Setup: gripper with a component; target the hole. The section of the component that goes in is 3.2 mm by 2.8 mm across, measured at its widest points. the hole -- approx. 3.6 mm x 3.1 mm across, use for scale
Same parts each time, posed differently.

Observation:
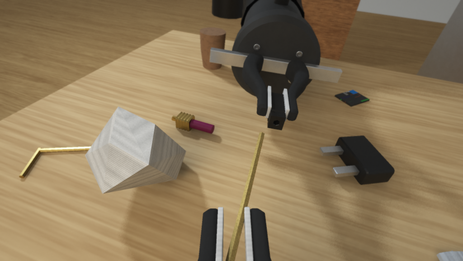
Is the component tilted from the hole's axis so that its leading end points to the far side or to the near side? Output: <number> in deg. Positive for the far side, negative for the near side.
1
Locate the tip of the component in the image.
(261, 134)

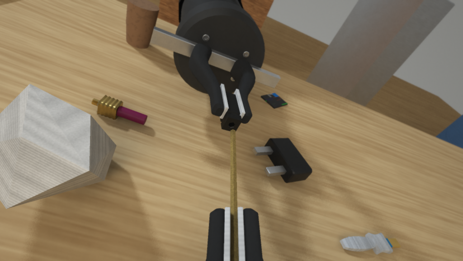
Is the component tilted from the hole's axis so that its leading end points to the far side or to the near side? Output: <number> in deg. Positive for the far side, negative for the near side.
4
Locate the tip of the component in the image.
(232, 131)

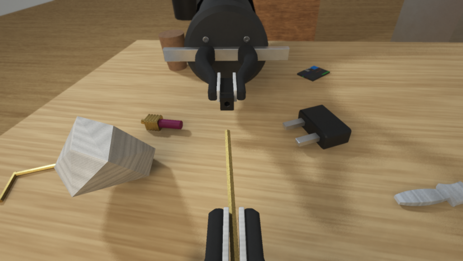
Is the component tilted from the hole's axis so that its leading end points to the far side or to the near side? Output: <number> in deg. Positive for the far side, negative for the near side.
0
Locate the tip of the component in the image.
(227, 131)

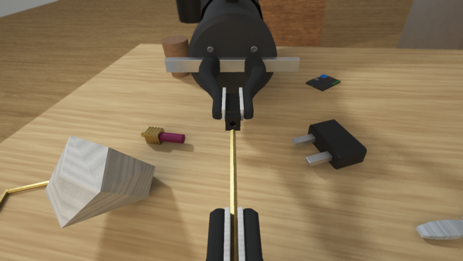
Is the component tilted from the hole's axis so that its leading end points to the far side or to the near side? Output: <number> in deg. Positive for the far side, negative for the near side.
0
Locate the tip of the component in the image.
(232, 131)

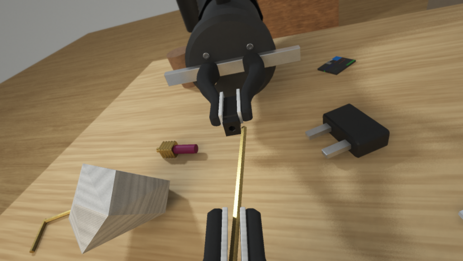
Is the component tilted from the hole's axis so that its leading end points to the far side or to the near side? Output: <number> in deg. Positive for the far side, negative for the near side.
-3
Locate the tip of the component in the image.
(244, 127)

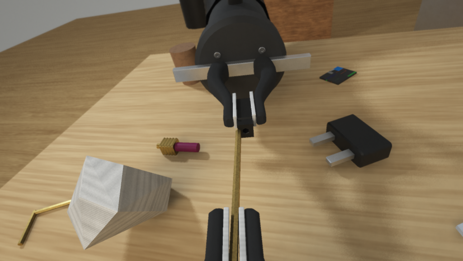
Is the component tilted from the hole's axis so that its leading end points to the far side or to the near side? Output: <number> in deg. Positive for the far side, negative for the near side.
0
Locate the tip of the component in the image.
(238, 131)

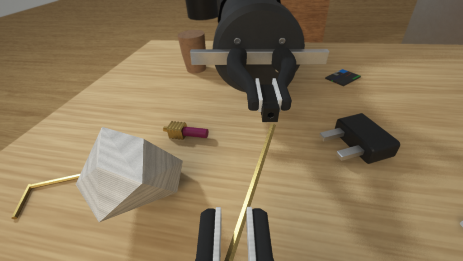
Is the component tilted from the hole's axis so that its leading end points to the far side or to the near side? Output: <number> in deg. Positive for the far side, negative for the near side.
-2
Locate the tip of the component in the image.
(273, 125)

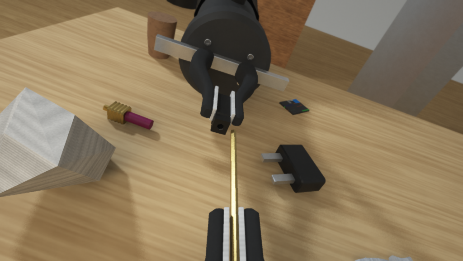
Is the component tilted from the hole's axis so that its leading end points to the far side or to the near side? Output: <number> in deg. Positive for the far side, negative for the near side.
0
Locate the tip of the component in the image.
(233, 131)
